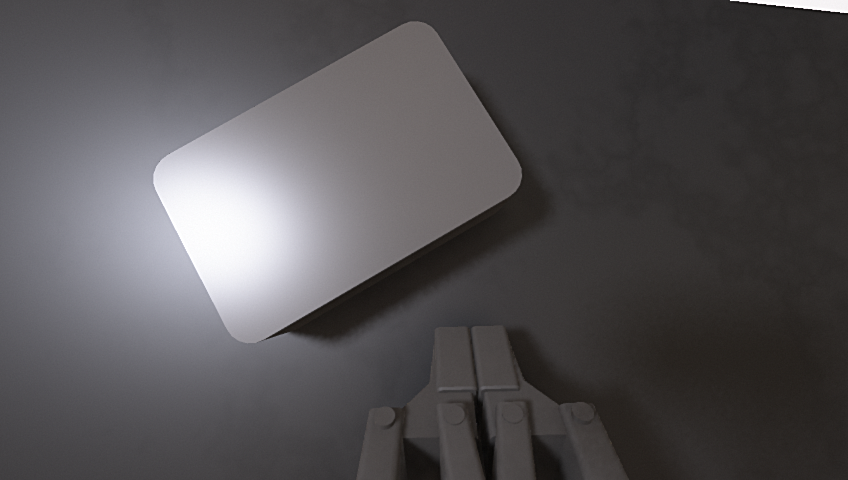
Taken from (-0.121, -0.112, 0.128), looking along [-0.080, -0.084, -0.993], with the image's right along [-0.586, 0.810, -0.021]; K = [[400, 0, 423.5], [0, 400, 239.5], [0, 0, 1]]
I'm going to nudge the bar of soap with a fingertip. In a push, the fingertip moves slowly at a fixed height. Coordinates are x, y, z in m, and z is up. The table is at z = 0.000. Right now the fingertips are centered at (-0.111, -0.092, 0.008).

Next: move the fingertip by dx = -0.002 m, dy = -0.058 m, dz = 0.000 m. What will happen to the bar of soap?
It slides, and turns clockwise by about 30° (seen from above).

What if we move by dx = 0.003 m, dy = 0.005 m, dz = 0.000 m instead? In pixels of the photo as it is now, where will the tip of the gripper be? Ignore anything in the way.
(478, 374)
